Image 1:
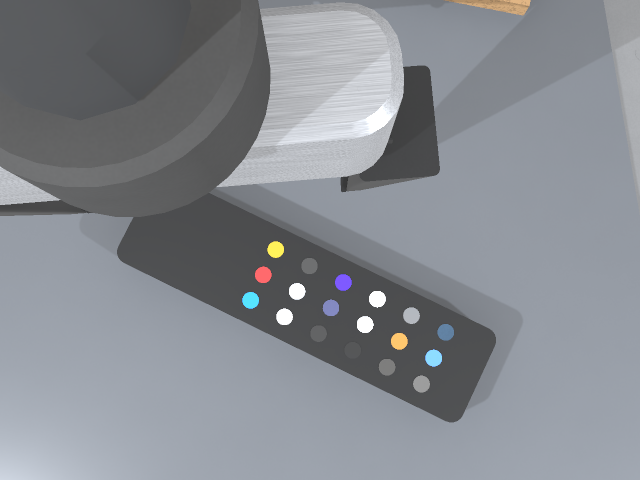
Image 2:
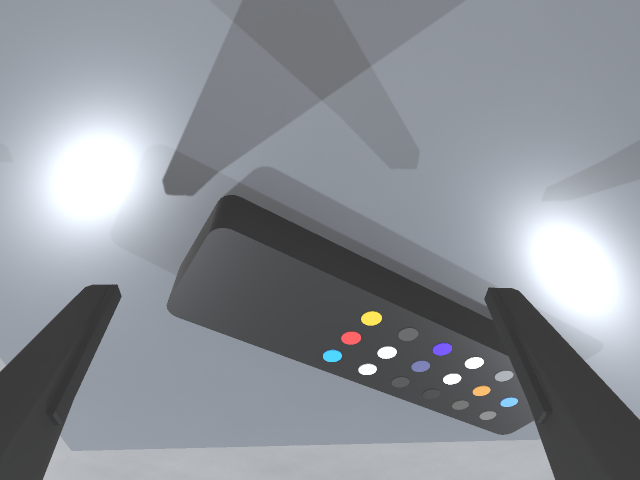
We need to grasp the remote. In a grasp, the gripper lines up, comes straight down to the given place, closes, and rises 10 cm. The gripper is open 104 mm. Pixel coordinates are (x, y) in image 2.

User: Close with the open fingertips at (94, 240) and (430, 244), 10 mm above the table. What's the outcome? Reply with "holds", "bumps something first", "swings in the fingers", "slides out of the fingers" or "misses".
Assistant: slides out of the fingers
